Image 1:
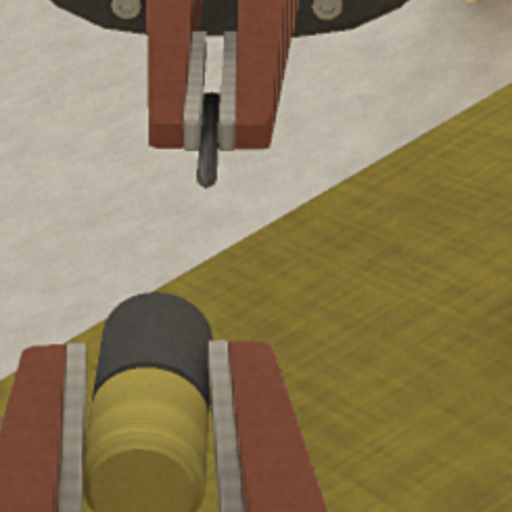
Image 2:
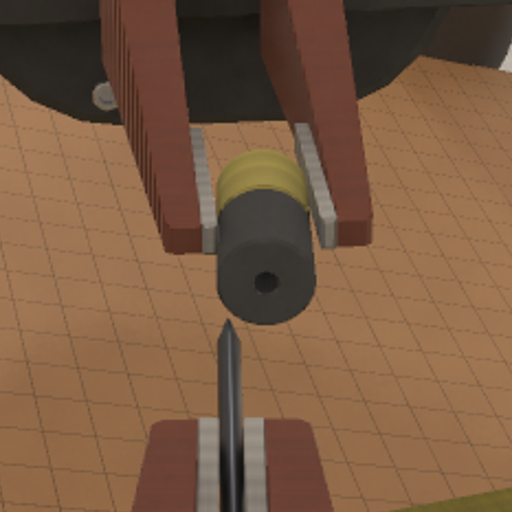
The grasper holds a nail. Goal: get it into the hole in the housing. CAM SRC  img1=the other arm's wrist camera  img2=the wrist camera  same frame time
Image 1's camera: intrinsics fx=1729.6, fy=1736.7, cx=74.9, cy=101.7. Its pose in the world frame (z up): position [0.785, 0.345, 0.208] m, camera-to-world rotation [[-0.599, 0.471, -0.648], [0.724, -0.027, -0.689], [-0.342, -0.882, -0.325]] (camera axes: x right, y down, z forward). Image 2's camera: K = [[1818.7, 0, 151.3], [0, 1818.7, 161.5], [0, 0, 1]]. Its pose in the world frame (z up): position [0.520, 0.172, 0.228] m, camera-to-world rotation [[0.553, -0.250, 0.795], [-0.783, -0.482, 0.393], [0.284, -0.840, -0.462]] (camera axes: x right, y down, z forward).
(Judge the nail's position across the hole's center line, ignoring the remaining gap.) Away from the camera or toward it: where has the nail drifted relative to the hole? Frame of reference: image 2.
Toward it

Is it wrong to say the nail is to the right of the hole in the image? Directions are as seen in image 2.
Yes

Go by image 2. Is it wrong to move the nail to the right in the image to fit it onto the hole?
No

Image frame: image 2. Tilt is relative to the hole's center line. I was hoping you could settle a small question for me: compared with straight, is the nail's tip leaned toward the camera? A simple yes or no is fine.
Yes

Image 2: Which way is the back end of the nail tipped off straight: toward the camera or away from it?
The back end is tipped away from the camera.
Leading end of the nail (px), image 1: [205, 187]
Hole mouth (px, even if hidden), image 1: [157, 337]
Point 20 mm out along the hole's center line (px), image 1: [168, 235]
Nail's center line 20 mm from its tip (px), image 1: [209, 138]
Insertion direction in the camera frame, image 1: [-0.10, 0.43, -0.90]
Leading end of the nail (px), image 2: [228, 319]
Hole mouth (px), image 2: [266, 283]
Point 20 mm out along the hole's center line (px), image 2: [271, 382]
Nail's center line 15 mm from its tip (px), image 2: [230, 429]
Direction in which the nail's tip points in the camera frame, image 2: [0.02, -0.60, 0.80]
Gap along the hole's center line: 19.0 mm
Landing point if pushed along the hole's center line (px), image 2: [227, 229]
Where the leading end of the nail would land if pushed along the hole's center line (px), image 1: [199, 280]

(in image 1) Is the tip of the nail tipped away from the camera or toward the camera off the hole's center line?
Toward

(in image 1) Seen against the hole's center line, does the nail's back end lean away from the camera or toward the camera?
Away
